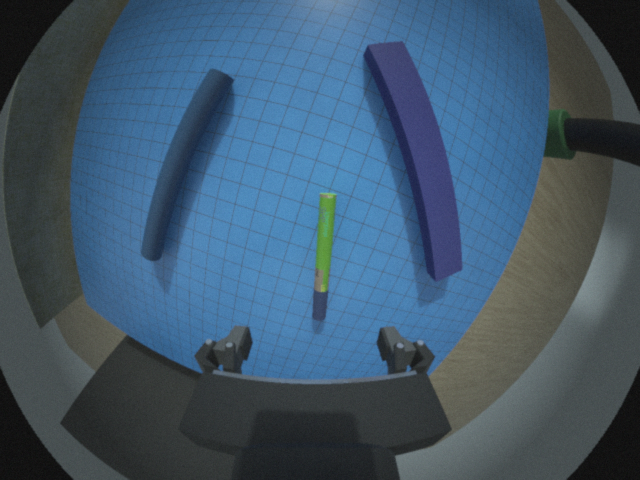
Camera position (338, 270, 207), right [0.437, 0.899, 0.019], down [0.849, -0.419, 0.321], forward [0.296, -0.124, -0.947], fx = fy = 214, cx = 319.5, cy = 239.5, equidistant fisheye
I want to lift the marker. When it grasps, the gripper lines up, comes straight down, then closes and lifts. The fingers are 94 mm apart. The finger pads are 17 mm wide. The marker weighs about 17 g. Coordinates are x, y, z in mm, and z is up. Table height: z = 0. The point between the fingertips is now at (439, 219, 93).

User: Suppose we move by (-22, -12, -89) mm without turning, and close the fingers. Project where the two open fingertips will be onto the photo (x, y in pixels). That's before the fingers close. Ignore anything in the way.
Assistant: (252, 265) and (340, 266)

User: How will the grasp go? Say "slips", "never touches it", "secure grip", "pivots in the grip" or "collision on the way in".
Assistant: secure grip

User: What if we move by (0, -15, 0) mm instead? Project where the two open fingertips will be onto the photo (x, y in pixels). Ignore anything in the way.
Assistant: (236, 339) and (359, 342)

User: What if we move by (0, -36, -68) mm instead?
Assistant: (241, 299) and (329, 302)

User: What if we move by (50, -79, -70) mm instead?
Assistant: (238, 338) and (314, 343)

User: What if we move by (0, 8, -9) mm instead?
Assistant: (262, 324) and (384, 323)

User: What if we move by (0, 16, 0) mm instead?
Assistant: (268, 329) and (397, 326)

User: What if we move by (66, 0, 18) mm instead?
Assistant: (293, 397) and (401, 389)

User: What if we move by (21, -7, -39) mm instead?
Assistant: (268, 323) and (367, 324)

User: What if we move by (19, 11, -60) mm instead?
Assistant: (285, 303) and (379, 302)
